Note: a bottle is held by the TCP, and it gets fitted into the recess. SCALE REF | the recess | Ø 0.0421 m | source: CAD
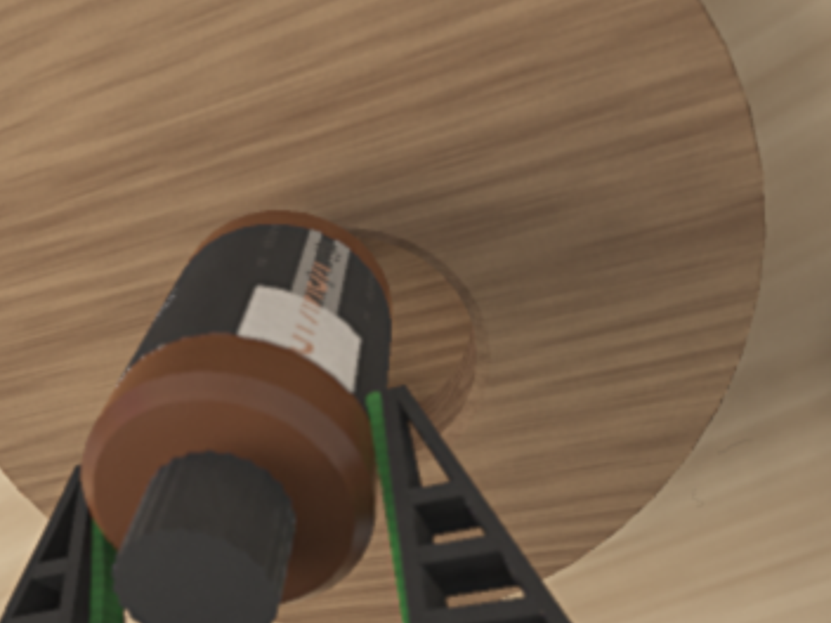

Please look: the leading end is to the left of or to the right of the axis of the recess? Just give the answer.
Left

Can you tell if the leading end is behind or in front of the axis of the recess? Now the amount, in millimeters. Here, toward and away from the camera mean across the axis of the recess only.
In front, 10.8 mm
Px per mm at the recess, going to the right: 6.1

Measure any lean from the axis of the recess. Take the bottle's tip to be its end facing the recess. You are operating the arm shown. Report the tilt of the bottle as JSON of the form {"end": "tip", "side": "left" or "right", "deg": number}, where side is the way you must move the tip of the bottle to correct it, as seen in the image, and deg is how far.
{"end": "tip", "side": "right", "deg": 2}

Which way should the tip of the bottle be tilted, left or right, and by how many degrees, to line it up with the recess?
Right, 2 degrees
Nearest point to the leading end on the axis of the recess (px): (338, 390)
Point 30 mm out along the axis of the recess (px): (325, 449)
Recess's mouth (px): (344, 362)
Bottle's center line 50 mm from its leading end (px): (216, 522)

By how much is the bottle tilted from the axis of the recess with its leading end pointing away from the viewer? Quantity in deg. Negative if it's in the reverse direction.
-7
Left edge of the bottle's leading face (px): (196, 280)
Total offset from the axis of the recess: 16.0 mm
